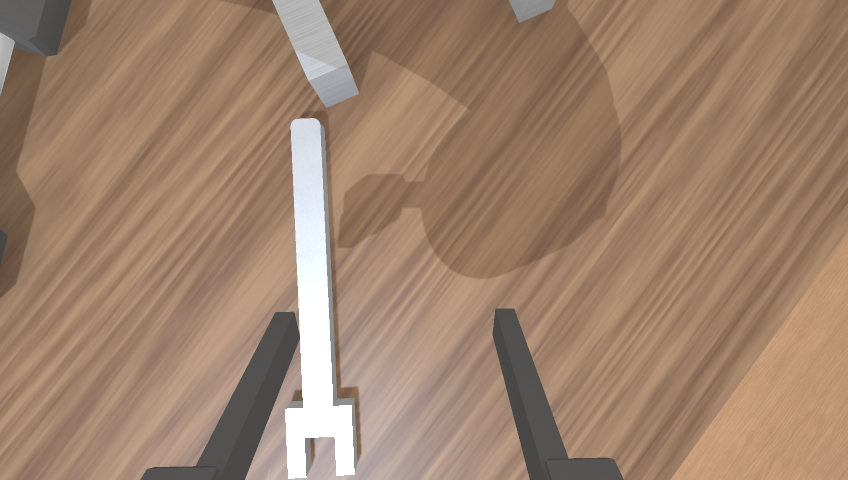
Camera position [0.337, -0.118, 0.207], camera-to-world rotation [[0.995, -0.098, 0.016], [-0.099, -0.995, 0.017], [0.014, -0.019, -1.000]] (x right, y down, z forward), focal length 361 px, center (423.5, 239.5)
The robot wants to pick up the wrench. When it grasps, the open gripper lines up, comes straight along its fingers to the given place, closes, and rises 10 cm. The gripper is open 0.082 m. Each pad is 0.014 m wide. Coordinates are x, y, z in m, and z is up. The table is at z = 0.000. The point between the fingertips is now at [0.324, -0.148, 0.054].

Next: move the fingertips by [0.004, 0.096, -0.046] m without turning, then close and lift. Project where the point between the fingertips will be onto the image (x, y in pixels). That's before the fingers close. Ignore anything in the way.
[391, 129]

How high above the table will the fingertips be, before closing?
0.008 m

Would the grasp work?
No

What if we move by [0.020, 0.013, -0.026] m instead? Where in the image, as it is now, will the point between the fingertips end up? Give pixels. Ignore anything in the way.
[437, 281]

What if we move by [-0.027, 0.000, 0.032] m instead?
[308, 349]

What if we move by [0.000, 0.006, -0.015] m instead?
[397, 302]
